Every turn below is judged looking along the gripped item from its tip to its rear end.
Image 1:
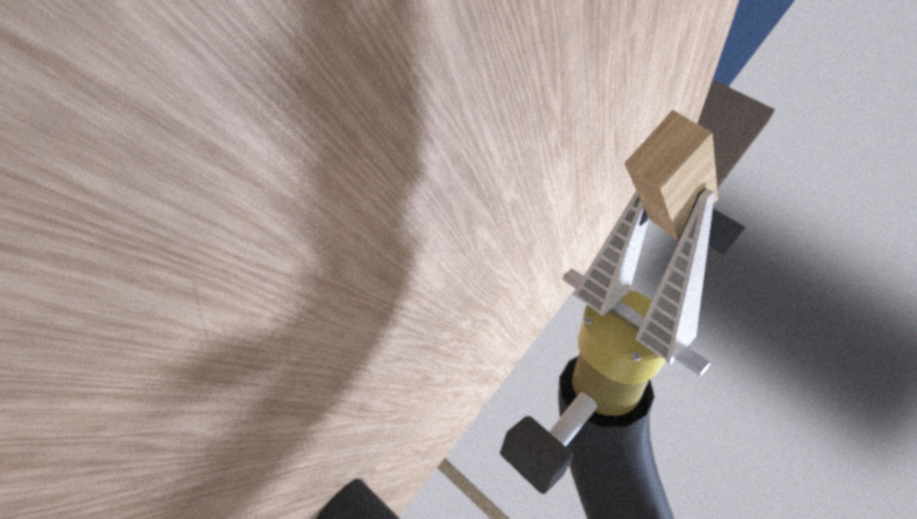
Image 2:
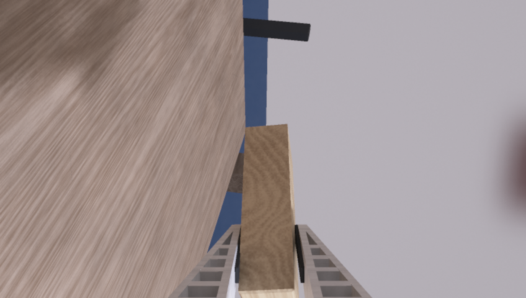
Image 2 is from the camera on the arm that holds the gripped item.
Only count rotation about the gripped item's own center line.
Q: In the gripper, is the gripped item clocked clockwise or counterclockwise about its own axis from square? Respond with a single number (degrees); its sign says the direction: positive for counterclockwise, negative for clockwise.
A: -7

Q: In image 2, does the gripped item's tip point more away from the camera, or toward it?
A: away

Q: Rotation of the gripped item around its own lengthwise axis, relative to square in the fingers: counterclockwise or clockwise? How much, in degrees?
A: 7 degrees clockwise
